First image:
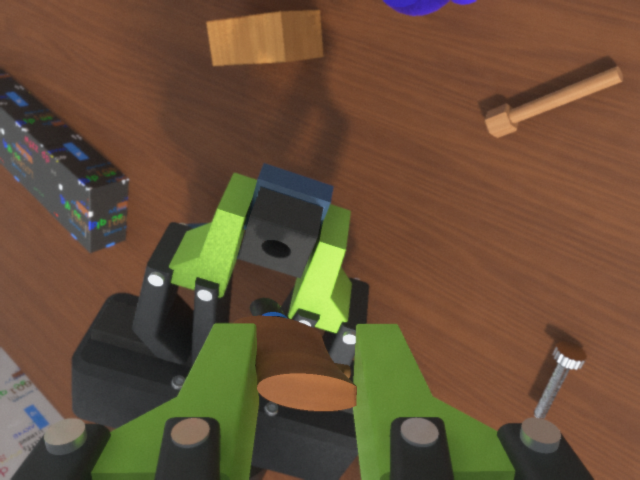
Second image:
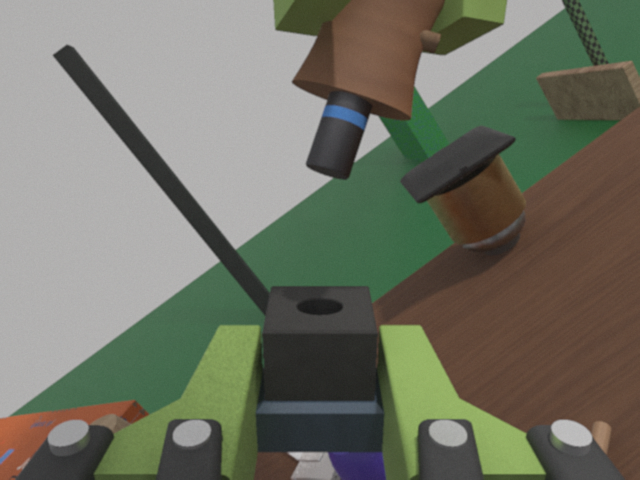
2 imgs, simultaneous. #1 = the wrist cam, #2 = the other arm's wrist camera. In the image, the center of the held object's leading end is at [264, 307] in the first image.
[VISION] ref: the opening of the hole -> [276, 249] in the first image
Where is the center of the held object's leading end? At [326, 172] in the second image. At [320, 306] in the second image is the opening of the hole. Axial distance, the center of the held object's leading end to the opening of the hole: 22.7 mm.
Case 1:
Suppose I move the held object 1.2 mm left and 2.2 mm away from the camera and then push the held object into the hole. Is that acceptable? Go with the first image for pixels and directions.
No. Swing the held object's tail end 19° left and 28° away from the camera, pivoting on its tip. Twist it 5° counterclockwise, as seen from its tail end. Then make that move, and push it straight in.
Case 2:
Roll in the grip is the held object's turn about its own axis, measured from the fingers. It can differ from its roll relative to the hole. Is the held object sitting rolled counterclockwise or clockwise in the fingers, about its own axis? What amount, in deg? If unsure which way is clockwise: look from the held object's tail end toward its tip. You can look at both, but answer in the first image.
clockwise, 19°
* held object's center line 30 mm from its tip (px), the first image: [304, 377]
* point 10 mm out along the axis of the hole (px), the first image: [268, 275]
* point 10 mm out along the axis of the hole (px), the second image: [320, 252]
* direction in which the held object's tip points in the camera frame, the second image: [-0.31, 0.94, -0.12]
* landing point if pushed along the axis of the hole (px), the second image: [326, 299]
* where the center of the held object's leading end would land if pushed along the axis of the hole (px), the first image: [282, 244]
